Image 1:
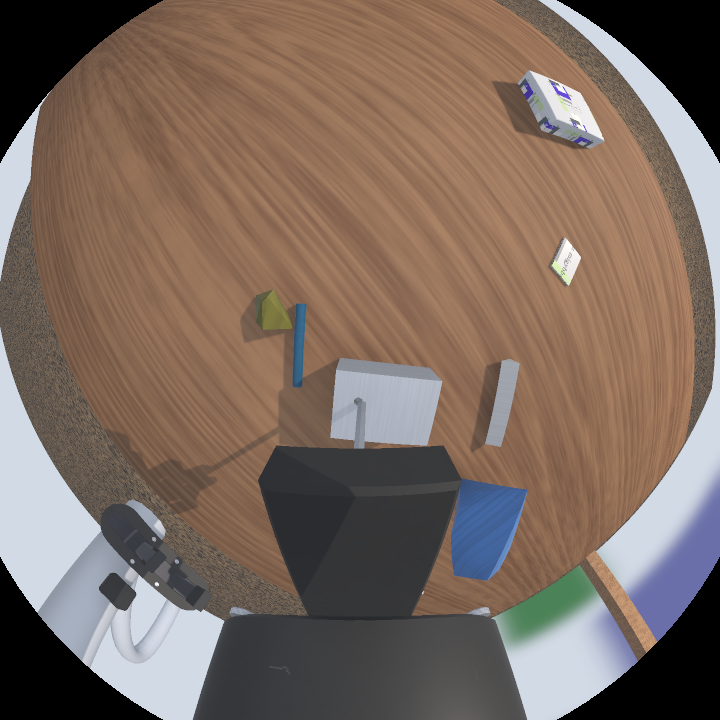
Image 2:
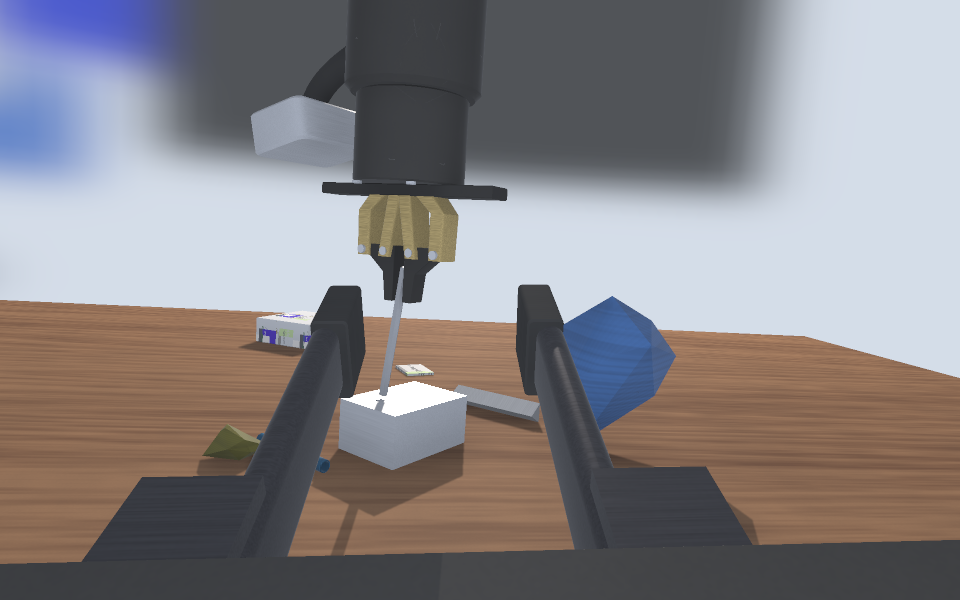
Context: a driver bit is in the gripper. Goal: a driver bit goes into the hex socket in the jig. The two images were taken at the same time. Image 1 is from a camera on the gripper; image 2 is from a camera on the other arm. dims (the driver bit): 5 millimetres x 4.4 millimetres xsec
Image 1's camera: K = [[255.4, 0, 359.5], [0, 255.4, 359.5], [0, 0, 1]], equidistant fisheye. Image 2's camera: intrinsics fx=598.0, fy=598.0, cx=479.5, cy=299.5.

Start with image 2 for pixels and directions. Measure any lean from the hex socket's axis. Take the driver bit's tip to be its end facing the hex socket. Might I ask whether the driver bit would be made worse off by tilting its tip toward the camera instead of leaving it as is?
No
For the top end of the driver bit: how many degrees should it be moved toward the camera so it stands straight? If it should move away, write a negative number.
-8°
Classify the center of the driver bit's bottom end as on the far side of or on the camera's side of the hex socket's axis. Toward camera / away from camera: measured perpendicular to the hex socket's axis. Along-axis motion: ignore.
far side
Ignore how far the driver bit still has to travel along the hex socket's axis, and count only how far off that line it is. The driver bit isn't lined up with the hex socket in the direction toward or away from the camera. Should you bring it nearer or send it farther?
Nearer
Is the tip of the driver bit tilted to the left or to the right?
The tip is tilted to the left.
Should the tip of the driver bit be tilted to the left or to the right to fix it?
The tip should be tilted to the right.
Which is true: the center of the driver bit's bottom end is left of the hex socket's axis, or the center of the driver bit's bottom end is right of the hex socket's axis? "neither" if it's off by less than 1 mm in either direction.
right
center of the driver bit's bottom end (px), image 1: (361, 403)
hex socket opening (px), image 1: (358, 401)
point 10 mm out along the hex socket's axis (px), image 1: (358, 409)
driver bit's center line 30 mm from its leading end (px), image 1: (359, 440)
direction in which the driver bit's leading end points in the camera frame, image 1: [0.04, -0.40, 0.91]
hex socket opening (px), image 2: (380, 400)
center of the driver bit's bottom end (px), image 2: (383, 394)
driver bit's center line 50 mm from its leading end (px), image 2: (397, 309)
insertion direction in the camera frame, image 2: [-0.07, 0.99, 0.11]
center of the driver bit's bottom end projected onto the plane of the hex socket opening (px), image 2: (382, 399)
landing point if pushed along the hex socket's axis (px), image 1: (361, 401)
